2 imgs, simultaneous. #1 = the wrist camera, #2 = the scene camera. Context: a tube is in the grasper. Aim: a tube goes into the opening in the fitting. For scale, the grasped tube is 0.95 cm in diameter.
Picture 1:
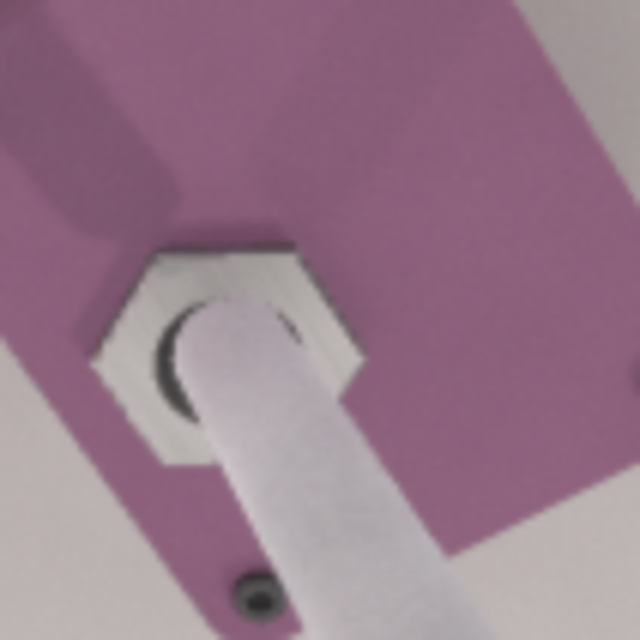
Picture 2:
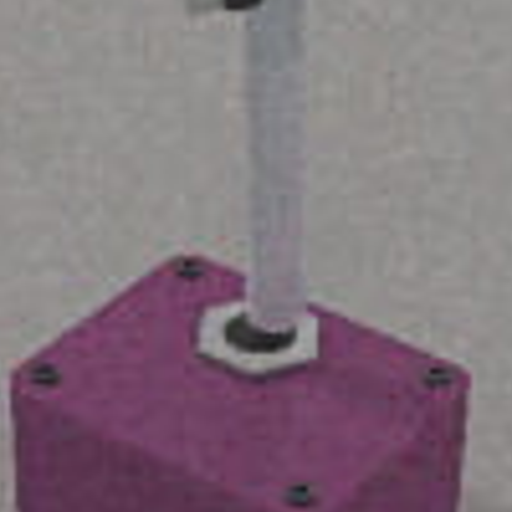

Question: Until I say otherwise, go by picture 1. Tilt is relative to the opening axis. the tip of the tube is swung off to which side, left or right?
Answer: left
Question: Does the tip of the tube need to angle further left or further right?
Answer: Further right
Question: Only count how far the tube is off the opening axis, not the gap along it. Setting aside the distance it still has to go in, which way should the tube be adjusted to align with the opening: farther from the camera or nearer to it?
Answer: Farther
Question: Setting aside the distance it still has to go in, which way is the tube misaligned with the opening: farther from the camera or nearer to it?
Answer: Nearer
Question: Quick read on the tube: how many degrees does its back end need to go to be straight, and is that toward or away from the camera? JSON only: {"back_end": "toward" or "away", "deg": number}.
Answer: {"back_end": "away", "deg": 7.2}
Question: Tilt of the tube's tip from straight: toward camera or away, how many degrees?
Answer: Away, 7.2°
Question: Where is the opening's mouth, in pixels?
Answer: (229, 364)
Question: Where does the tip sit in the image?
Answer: (233, 353)
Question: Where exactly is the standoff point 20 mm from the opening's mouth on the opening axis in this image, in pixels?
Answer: (259, 499)
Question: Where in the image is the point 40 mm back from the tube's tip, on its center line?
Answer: (372, 590)
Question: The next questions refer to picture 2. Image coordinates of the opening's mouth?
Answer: (259, 332)
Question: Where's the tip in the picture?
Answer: (275, 312)
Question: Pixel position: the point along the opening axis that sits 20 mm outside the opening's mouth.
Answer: (262, 231)
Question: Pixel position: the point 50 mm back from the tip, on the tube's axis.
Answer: (272, 71)
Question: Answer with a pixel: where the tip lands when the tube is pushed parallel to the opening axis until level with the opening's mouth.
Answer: (274, 348)
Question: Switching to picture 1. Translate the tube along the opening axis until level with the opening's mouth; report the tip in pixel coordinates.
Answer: (223, 309)
